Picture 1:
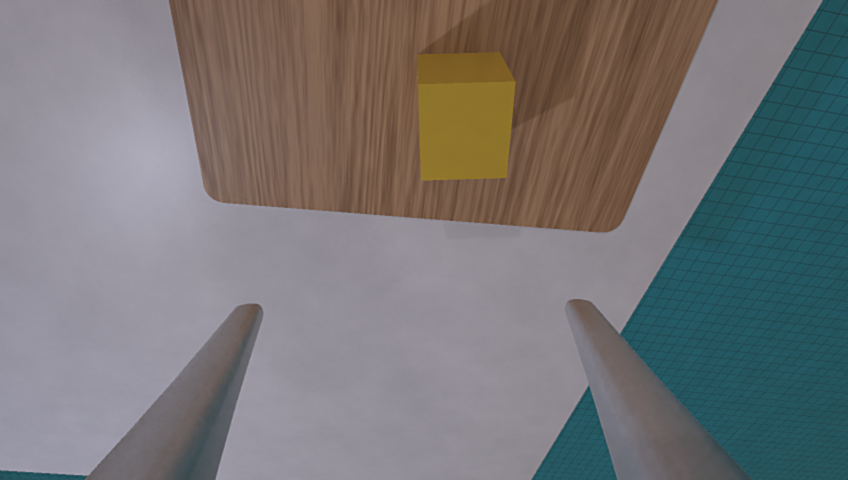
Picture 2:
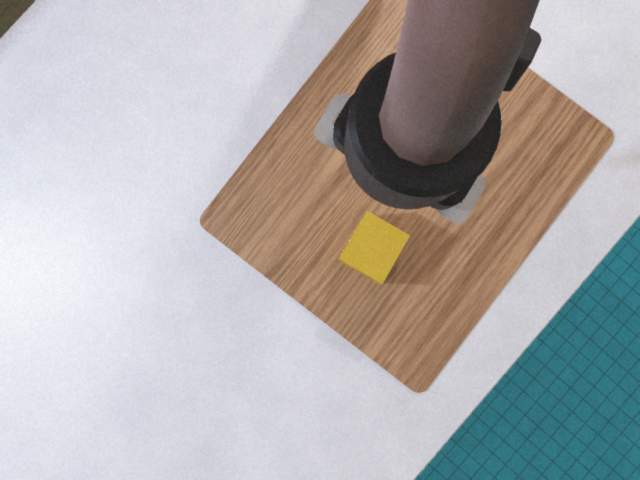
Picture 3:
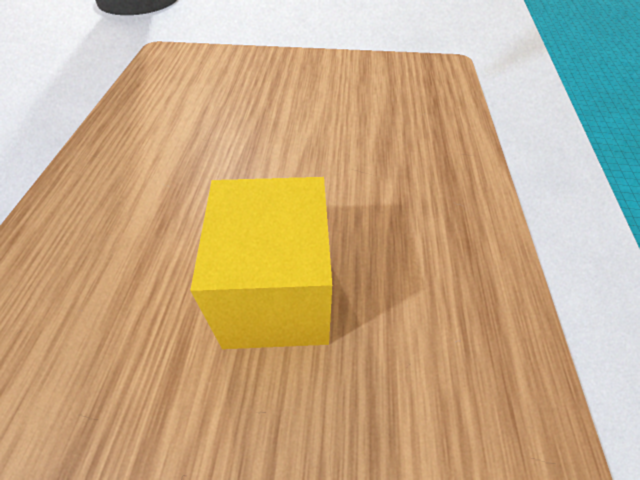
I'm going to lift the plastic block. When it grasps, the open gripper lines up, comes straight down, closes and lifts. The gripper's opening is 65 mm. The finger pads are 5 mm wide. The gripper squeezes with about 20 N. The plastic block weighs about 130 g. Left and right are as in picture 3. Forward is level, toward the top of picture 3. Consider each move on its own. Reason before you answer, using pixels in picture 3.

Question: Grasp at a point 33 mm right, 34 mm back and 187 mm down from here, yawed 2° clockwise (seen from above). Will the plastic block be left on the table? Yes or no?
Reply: Open fingertips: (205, 257) and (354, 259)
Their height above the table: 33 mm
Way in: clear.
The fingers overlap it by 21 mm from their tips.
Width at the pads: 49 mm
Once gripped, the pads press on it head-on.
Weight: about 130 g
Center of mass: (272, 264), 2 mm horizontally from the middle of where it's gripped
The pads can hold that.
Answer: No

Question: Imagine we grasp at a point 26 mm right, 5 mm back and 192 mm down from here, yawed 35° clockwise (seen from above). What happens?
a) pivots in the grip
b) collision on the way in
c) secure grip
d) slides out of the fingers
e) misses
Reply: Open fingertips: (222, 187) and (325, 243)
Their height above the table: 29 mm
Way in: a finger hits the plastic block at (325, 209).
Answer: b

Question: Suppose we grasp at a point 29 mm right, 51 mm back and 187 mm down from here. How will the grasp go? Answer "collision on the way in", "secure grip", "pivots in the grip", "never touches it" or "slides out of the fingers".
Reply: Open fingertips: (186, 291) and (346, 289)
Their height above the table: 34 mm
Way in: clear.
The fingers overlap it by 20 mm from their tips.
Width at the pads: 48 mm
Once gripped, the pads press on it head-on.
Weight: about 130 g
Center of mass: (272, 264), 17 mm horizontally from the middle of where it's gripped
The pads can hold that.
Answer: secure grip

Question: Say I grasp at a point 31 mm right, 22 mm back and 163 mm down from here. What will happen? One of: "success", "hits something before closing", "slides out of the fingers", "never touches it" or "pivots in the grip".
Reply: Open fingertips: (191, 200) and (352, 196)
Their height above the table: 57 mm
Way in: clear.
Between the pads: nothing. They close 4 mm short of it.
Answer: never touches it

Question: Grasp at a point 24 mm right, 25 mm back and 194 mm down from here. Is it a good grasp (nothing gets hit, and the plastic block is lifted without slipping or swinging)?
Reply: Open fingertips: (192, 251) and (332, 249)
Their height above the table: 26 mm
Way in: clear.
The fingers overlap it by 28 mm from their tips.
Width at the pads: 49 mm
Once gripped, the pads press on it head-on.
Weight: about 130 g
Center of mass: (272, 264), 9 mm horizontally from the middle of where it's gripped
The pads can hold that.
Answer: Yes.
